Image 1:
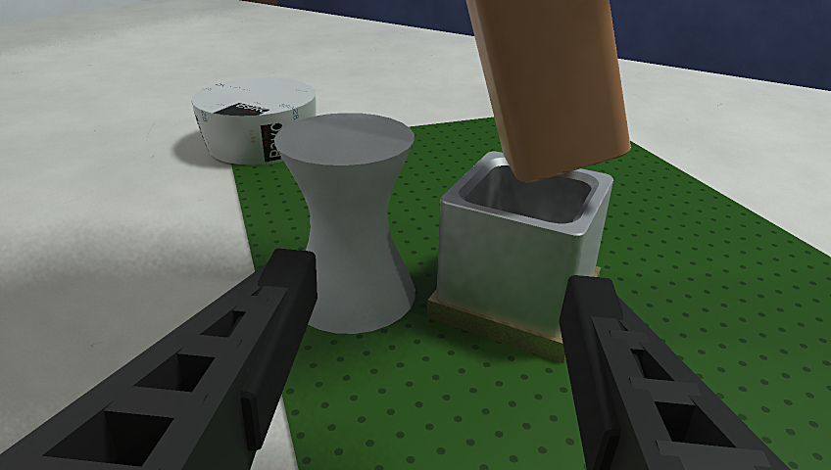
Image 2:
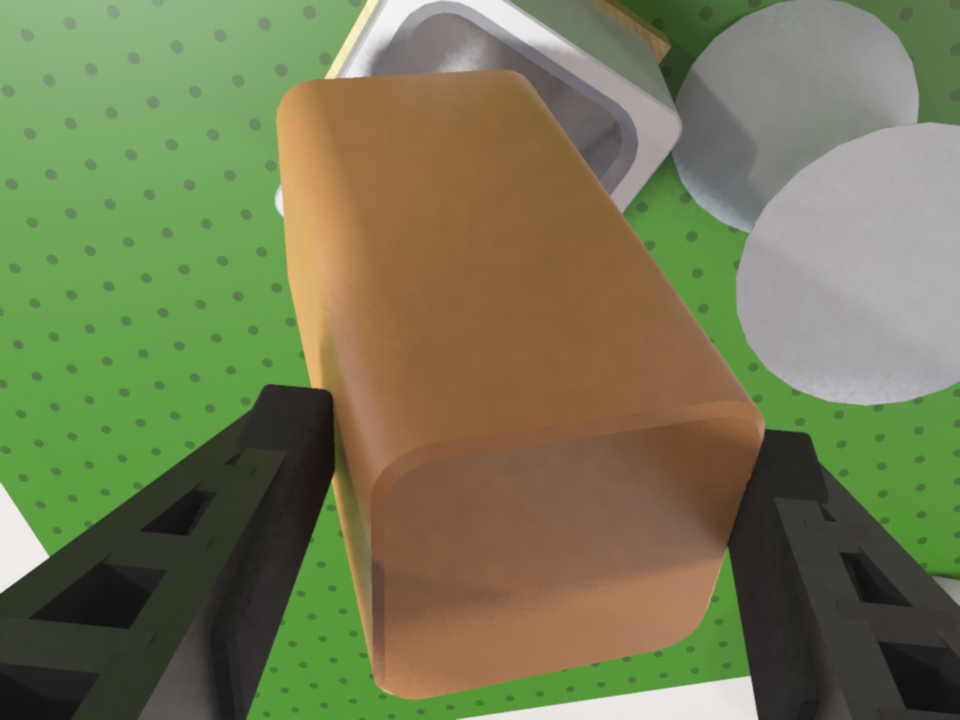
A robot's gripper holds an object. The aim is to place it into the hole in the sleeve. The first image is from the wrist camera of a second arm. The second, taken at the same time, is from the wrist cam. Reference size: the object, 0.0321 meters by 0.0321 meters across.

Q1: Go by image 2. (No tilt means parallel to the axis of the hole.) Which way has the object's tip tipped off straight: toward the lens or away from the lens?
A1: Toward the lens, by 5°.
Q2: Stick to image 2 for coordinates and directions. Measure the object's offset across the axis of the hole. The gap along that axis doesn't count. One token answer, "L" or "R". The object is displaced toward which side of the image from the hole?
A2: L
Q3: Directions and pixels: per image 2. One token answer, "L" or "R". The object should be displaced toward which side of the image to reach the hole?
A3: R
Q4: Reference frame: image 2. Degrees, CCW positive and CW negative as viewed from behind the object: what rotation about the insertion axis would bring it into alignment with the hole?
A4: -30°
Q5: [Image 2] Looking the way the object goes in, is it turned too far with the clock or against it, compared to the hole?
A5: Against it
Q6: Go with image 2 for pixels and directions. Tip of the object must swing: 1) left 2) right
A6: 2
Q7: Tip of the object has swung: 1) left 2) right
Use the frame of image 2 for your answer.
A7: 1
